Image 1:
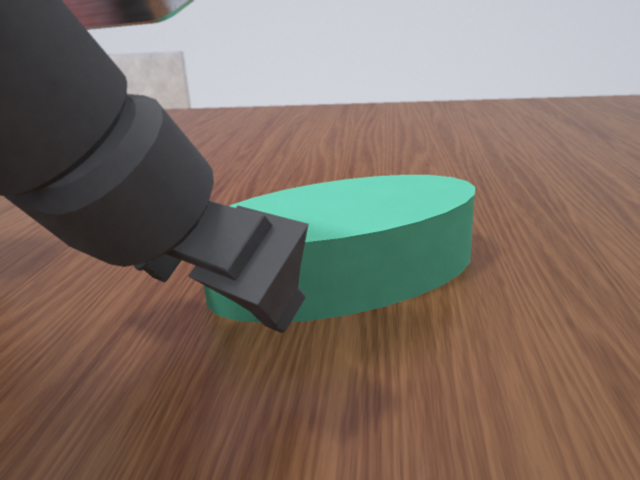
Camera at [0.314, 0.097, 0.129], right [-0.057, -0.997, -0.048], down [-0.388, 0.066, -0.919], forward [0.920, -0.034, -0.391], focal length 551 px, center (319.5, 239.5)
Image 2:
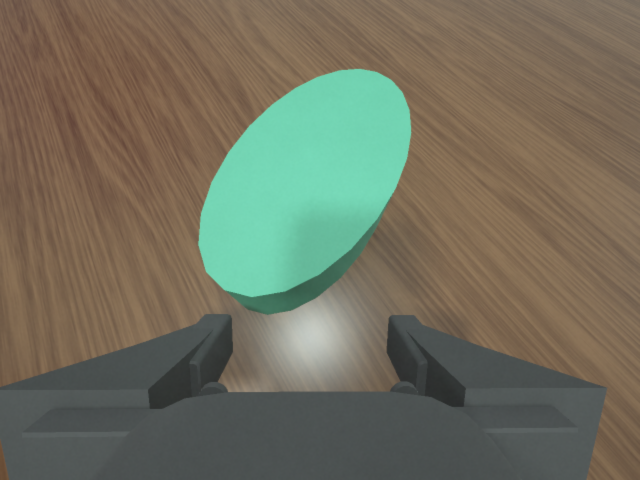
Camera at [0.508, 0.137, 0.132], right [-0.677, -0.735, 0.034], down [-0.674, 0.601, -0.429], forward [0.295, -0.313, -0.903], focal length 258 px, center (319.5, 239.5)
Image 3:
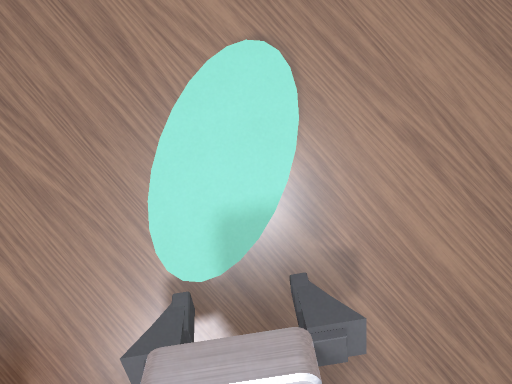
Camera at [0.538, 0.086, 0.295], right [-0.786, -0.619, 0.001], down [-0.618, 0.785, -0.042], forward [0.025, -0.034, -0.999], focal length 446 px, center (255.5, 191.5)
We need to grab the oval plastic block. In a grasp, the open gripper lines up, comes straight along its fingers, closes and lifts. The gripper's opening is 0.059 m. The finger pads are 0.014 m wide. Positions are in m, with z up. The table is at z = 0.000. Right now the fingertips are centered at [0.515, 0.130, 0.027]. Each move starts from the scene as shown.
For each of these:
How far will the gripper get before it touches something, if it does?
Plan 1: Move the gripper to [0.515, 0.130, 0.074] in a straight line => All the way
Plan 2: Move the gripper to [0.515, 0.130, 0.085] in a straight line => All the way
